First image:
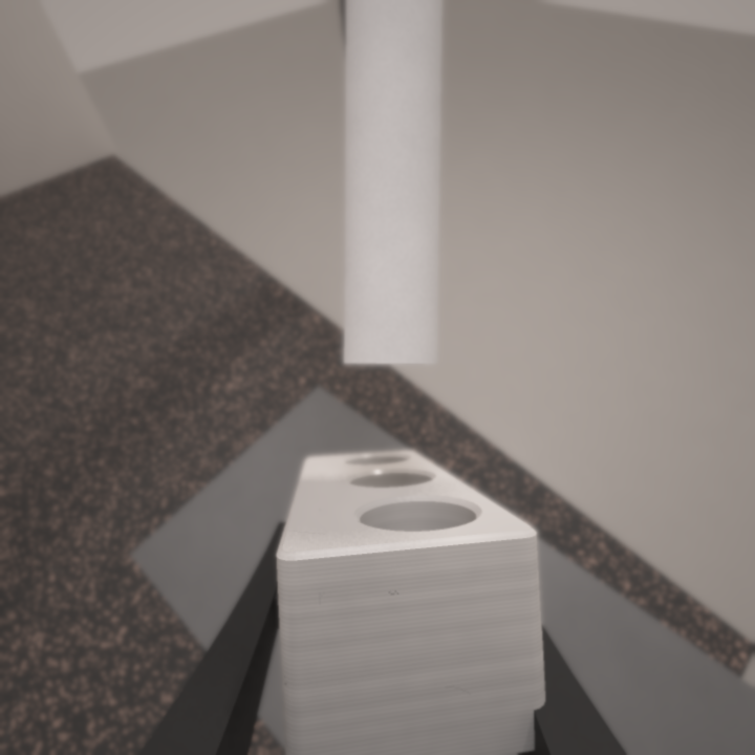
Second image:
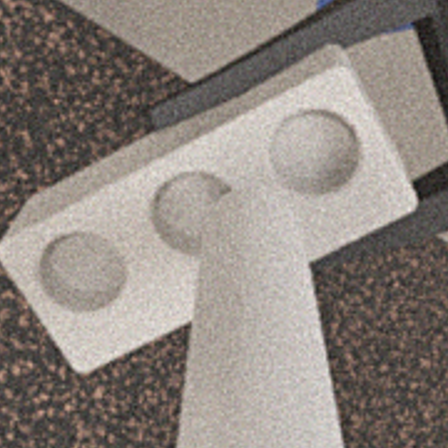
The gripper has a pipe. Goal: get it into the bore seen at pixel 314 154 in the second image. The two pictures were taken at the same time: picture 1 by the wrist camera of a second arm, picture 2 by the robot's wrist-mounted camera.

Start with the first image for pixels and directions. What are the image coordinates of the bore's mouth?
(417, 510)
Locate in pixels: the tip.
(390, 364)
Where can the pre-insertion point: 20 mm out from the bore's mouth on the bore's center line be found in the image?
(412, 401)
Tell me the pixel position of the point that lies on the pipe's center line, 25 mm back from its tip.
(391, 250)
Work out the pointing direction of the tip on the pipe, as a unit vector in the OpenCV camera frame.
[-0.01, 1.00, 0.04]
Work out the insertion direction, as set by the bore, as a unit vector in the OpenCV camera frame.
[0.05, 1.00, -0.01]
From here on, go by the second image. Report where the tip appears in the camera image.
(252, 235)
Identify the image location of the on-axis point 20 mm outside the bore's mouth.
(318, 182)
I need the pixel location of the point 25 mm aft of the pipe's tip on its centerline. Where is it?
(253, 276)
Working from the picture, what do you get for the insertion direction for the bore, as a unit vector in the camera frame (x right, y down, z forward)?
[0.01, -0.31, 0.95]
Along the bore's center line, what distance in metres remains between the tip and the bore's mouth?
0.0281 m
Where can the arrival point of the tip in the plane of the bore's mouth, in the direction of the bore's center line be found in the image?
(254, 190)
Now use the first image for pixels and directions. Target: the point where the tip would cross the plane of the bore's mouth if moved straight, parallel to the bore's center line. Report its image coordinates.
(396, 491)
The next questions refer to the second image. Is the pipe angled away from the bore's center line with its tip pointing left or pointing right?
Left
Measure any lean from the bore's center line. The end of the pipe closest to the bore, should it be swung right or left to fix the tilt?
It should be swung right.
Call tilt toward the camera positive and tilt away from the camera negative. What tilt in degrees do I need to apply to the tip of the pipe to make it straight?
+4°
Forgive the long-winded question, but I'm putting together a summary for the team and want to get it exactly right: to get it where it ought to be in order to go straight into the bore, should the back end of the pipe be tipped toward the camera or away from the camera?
Away
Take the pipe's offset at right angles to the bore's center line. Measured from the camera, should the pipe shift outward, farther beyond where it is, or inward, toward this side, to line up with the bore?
Inward
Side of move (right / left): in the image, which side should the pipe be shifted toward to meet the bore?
Right
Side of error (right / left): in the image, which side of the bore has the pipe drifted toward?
Left
